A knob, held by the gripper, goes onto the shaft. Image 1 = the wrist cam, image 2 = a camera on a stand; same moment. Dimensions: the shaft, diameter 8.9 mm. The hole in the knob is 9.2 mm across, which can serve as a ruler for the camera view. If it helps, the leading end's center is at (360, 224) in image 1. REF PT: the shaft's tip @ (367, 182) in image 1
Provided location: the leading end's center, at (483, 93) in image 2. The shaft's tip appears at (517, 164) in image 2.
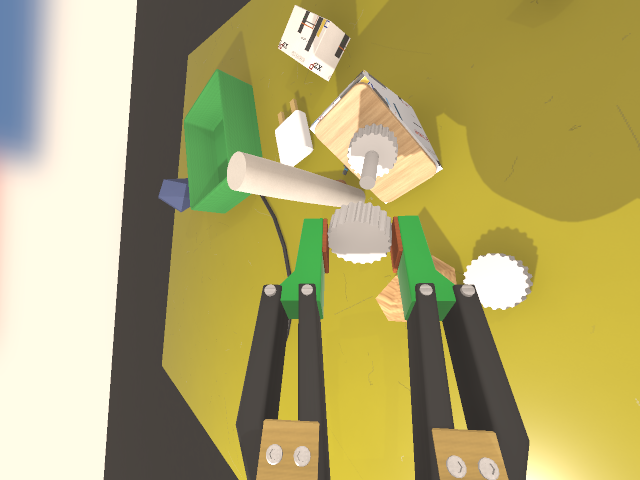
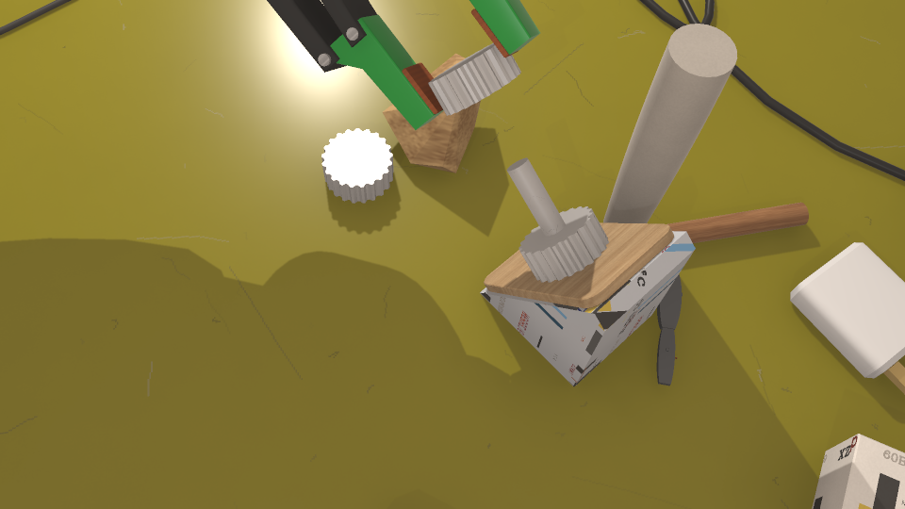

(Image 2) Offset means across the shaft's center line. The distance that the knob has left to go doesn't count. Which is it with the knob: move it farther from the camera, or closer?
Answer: Move it closer to the camera, 7 mm.

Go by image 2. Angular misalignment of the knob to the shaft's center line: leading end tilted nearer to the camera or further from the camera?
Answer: Nearer

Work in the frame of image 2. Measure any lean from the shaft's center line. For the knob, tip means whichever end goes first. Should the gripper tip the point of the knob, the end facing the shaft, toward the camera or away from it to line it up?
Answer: Away from it

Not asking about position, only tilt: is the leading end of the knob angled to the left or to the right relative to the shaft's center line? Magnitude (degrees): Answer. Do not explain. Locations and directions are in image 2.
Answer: 1° left
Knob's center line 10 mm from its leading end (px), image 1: (358, 238)
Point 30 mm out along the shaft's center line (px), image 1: (361, 216)
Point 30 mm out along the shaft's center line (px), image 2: (476, 94)
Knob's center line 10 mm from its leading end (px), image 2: (470, 69)
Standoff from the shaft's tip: 28 mm
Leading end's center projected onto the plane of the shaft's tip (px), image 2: (520, 157)
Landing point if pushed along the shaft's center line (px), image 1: (366, 193)

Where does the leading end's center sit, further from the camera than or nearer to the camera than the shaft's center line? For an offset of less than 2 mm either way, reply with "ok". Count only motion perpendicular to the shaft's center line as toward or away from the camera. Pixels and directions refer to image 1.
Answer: Further

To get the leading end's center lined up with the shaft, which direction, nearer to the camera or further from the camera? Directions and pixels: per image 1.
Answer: Nearer
